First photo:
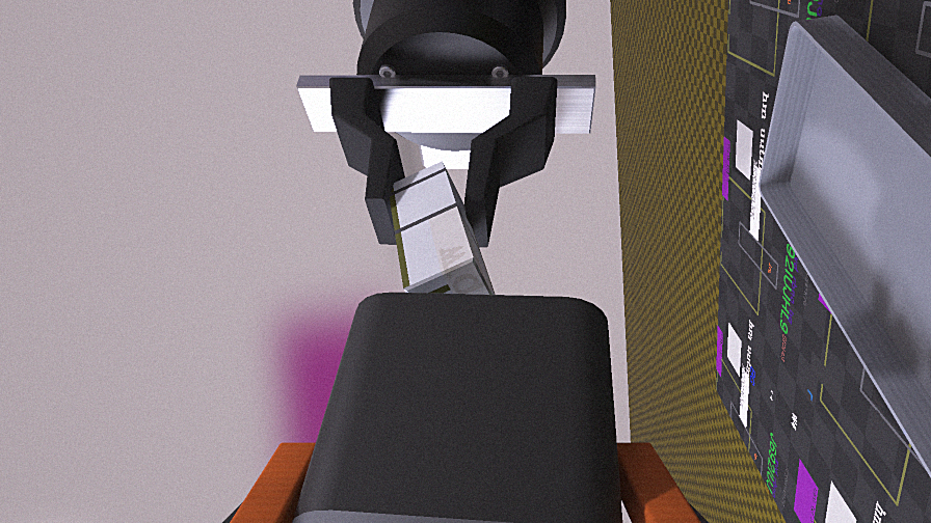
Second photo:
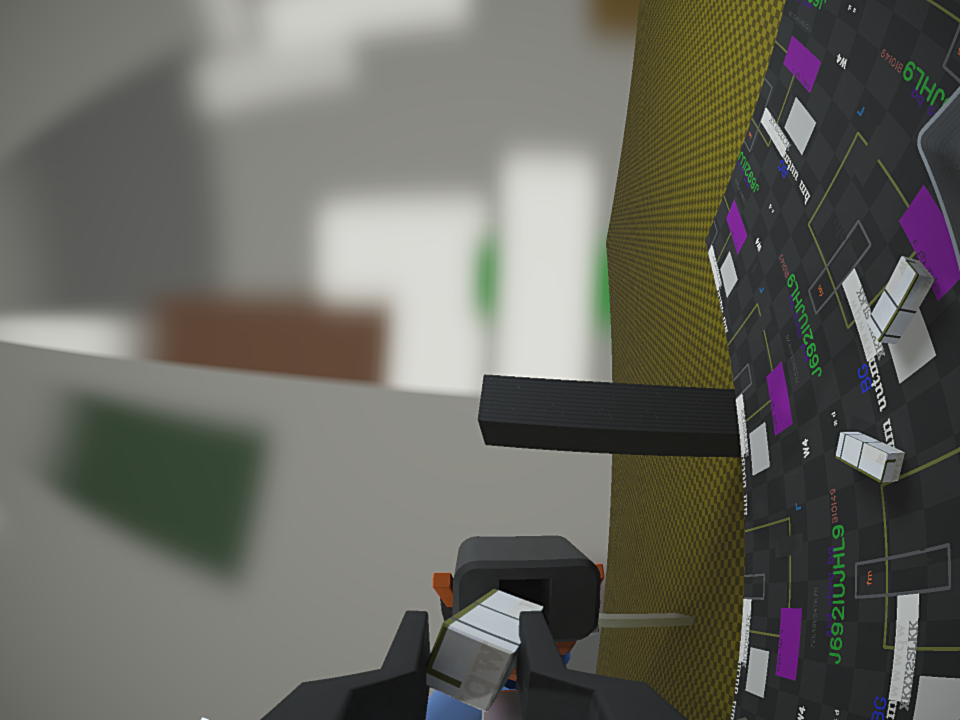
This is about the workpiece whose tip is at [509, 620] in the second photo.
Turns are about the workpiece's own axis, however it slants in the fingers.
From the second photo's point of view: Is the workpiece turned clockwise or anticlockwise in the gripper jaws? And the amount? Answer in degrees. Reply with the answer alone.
Clockwise, 20 degrees
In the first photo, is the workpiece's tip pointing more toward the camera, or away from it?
Toward
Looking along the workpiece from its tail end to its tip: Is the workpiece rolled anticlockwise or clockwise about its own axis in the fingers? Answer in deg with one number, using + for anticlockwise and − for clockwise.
-20
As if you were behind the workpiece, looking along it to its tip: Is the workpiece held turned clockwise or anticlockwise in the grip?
Clockwise
